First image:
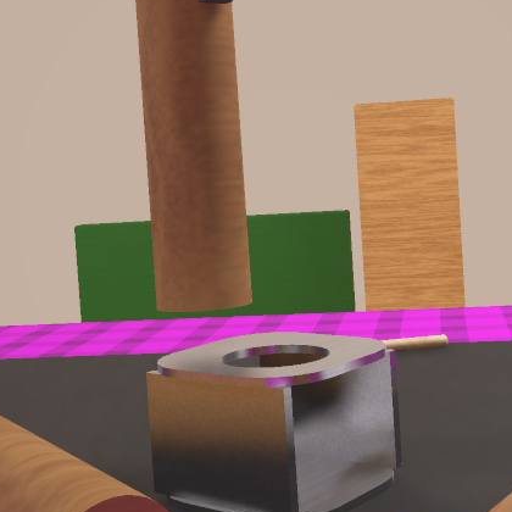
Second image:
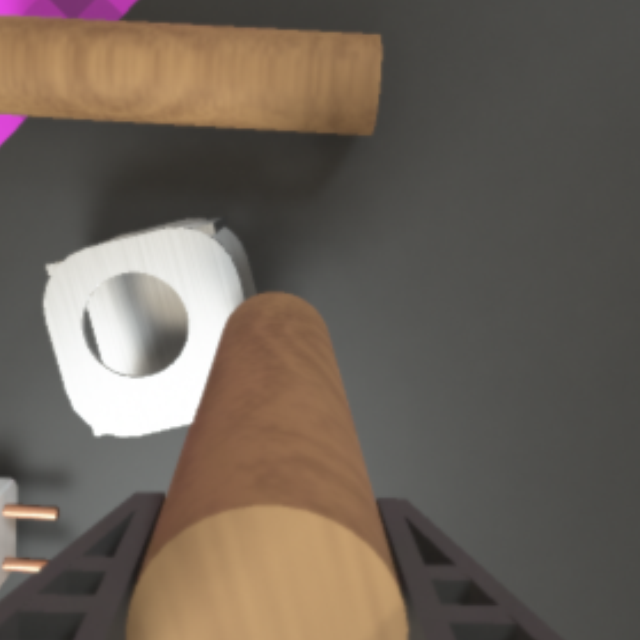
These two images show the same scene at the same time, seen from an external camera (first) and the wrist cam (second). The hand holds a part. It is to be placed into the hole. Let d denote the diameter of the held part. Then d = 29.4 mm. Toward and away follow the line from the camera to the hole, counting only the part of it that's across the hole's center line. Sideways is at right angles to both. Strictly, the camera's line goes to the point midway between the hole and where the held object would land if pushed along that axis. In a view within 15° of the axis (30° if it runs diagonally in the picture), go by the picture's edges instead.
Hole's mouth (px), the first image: [275, 355]
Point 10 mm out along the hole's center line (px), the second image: [126, 334]
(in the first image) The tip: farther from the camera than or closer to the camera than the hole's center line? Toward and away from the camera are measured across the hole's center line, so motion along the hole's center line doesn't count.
Farther
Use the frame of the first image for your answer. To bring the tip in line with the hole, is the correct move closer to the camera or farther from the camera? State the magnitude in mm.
35 mm closer
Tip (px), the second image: [274, 346]
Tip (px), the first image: [204, 305]
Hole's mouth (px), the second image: [135, 325]
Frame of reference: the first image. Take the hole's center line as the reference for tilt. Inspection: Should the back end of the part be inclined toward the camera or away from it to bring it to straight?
The back end should be inclined 2° toward the camera.
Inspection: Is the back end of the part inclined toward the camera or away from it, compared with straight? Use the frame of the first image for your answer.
The back end is inclined 2° away from the camera.
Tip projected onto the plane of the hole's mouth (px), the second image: [276, 337]
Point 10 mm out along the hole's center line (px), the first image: [272, 319]
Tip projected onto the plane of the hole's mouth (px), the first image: [207, 338]
